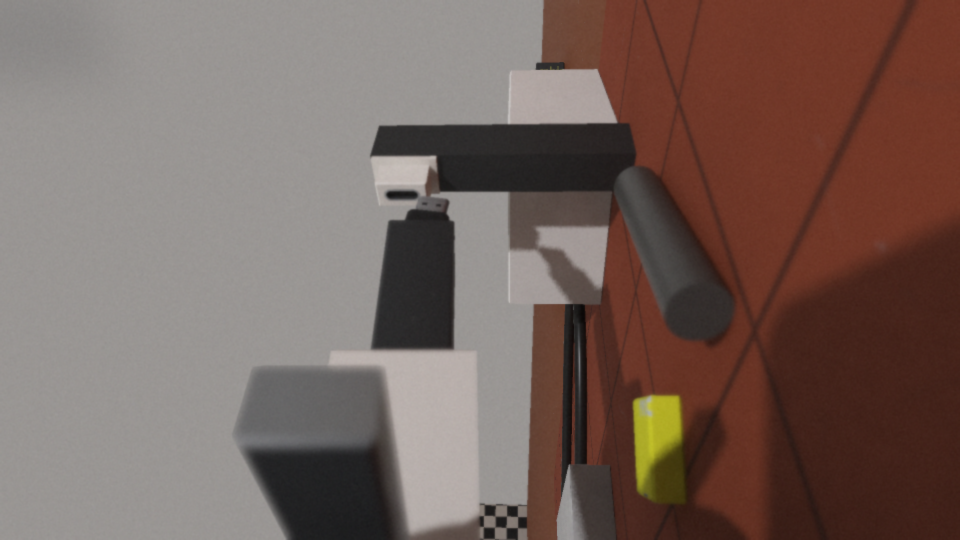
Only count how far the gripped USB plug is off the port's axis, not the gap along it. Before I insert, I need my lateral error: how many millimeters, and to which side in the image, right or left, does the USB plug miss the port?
8.6 mm, right

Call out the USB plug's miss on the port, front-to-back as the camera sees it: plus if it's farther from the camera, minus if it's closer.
-2.0 mm

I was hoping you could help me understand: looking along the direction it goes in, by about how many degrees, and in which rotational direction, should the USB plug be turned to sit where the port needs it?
4° counterclockwise

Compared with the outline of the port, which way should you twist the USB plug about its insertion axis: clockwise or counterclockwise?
Twist it counterclockwise.

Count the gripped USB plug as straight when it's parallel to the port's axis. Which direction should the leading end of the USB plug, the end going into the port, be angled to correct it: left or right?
left

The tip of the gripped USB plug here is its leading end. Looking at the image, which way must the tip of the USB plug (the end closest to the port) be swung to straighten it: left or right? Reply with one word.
left

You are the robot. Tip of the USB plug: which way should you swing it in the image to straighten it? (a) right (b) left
b
